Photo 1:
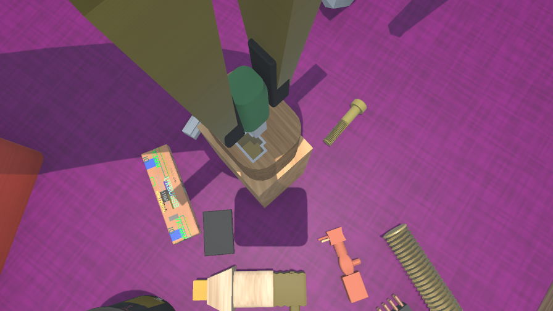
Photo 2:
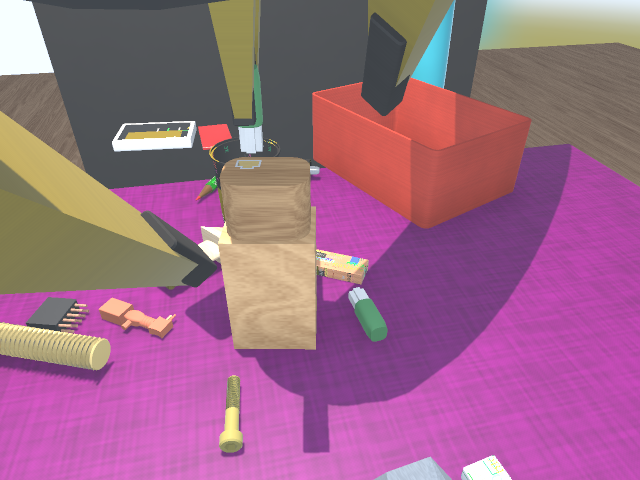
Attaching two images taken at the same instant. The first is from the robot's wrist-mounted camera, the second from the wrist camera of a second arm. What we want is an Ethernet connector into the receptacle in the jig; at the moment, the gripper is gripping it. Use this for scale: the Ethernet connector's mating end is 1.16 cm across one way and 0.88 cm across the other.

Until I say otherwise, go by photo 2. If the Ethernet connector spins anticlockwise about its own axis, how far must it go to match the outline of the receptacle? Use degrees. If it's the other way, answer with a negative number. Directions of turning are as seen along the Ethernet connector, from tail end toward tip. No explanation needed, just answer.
-1.8
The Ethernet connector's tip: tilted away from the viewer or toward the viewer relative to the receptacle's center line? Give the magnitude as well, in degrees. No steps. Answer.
toward, 0.3 degrees
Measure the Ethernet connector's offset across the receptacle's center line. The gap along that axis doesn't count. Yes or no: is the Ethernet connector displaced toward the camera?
Yes
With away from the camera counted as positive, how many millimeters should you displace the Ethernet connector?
6.6 mm
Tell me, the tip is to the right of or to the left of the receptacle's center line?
right
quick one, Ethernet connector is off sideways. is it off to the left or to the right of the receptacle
to the right
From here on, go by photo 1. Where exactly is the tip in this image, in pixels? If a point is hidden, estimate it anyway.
(252, 124)
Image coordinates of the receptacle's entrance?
(250, 146)
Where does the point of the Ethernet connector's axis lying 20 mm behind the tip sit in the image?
(248, 109)
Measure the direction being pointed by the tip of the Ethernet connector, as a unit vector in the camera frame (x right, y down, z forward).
[0.01, 0.21, 0.98]
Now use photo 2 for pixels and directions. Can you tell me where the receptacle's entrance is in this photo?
(248, 163)
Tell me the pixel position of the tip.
(252, 149)
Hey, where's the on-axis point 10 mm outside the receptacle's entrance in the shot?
(246, 147)
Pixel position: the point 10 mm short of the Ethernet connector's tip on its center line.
(250, 132)
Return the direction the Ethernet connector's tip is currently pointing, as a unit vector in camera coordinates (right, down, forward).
[-0.01, 0.83, 0.56]
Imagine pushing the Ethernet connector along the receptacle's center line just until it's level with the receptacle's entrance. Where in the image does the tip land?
(254, 168)
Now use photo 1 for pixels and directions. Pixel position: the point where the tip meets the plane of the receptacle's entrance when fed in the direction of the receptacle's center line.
(254, 132)
